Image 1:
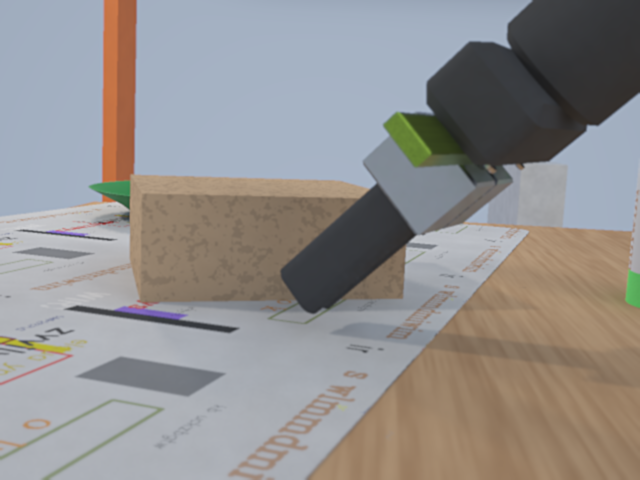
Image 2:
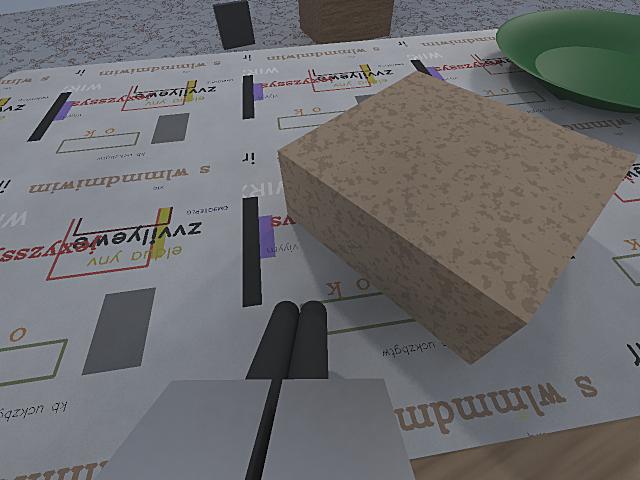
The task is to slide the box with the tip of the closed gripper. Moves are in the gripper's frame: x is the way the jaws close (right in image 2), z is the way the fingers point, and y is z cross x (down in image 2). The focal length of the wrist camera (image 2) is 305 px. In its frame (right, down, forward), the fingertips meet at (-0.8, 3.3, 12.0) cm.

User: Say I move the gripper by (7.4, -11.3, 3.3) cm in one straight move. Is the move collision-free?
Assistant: No.
